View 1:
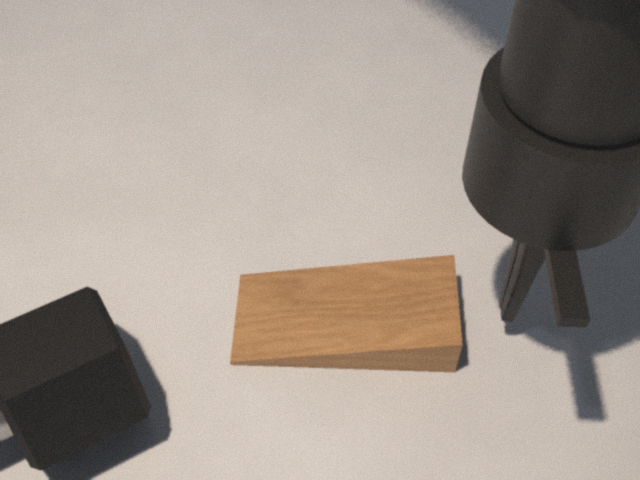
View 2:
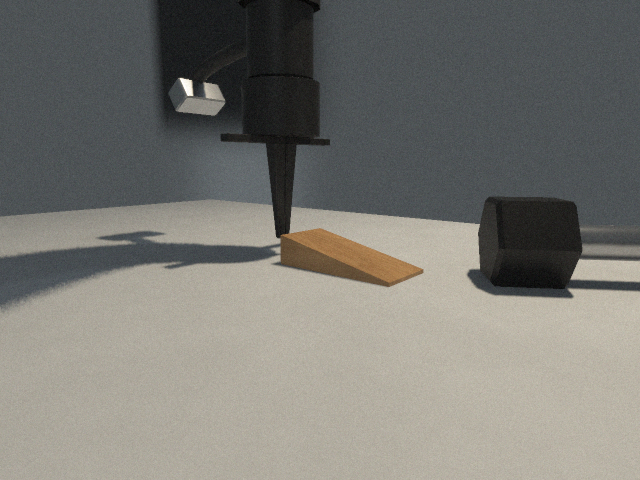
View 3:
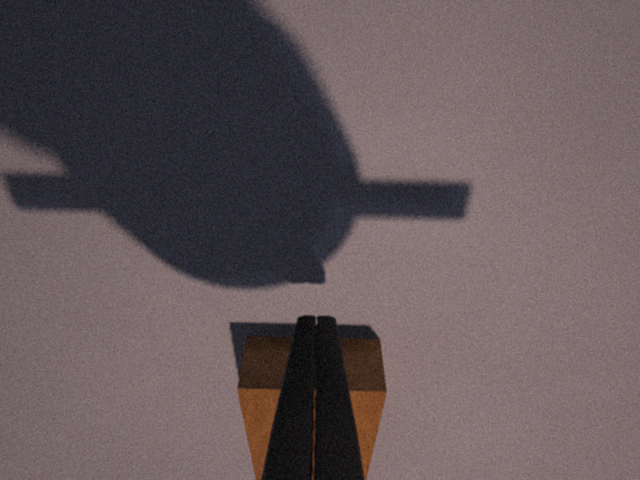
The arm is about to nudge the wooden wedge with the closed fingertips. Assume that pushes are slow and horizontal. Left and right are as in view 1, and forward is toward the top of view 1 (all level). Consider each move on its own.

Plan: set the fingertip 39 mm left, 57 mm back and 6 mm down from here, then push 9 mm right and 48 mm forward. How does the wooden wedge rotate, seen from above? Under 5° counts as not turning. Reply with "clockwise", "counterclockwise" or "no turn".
counterclockwise

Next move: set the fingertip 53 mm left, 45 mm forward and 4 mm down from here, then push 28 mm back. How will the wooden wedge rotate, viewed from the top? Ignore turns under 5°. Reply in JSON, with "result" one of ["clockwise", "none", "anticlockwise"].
{"result": "clockwise"}

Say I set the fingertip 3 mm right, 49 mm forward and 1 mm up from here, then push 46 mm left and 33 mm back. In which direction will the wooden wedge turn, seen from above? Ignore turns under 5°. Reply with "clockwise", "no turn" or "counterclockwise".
clockwise

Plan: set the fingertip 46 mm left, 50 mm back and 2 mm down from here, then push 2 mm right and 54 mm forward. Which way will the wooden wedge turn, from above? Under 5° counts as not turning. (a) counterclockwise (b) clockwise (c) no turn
a

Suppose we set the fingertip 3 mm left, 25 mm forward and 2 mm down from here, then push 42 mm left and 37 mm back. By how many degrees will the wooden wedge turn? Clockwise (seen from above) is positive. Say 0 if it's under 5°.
14

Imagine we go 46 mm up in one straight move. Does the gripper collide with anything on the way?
No.
